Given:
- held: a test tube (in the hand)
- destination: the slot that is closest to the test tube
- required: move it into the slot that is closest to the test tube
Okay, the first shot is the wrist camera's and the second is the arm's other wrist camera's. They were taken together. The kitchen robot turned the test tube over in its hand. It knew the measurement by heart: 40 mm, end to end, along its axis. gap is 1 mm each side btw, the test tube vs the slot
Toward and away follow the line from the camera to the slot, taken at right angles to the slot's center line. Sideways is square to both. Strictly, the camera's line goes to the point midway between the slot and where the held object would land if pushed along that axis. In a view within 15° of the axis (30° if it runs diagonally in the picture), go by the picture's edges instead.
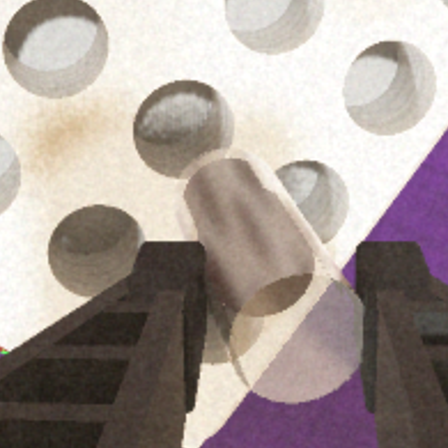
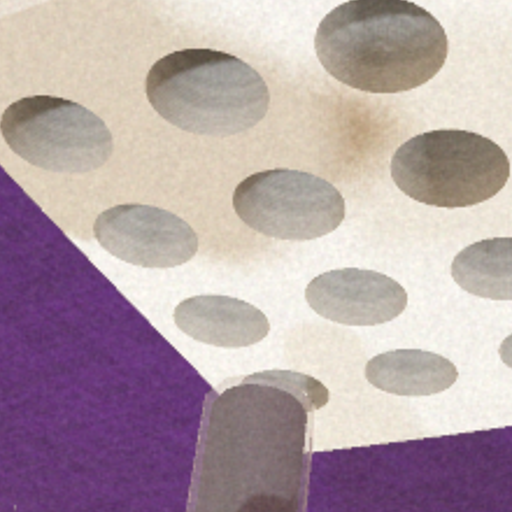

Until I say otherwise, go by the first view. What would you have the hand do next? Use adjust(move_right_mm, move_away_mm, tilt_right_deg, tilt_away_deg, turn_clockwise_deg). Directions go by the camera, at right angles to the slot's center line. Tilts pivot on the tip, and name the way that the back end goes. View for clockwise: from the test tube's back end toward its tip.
adjust(-0.1, -0.1, 1, 1, 0)
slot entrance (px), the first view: (184, 129)
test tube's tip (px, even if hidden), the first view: (225, 197)
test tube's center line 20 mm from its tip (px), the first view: (257, 259)
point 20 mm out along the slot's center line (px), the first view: (209, 171)
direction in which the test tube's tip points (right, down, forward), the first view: [-0.22, -0.36, 0.91]
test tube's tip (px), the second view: (260, 400)
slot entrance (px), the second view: (289, 206)
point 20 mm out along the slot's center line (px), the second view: (271, 331)
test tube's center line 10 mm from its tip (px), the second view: (251, 475)
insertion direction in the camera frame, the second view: [0.15, -0.75, 0.65]
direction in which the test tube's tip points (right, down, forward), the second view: [0.13, -0.73, 0.67]
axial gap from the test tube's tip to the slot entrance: 29.8 mm
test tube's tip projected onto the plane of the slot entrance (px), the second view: (288, 206)
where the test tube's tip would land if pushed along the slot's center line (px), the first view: (184, 130)
